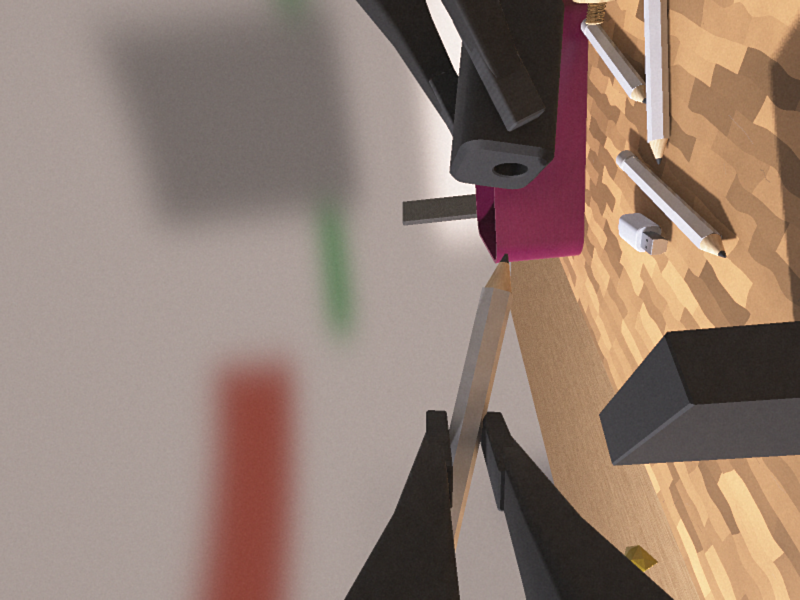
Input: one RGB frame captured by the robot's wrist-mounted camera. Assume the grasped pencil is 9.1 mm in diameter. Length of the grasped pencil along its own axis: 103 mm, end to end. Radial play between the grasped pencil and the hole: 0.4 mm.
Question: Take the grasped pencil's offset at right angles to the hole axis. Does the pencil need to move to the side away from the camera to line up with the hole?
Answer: Yes
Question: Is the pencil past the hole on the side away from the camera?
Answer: No
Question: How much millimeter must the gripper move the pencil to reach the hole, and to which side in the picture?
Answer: 1 mm to the left
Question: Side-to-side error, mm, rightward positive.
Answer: 1 mm
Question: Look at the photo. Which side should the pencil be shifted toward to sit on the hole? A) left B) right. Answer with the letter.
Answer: A
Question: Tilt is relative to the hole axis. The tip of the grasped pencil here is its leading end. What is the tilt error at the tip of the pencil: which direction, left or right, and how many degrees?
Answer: Right, 8°
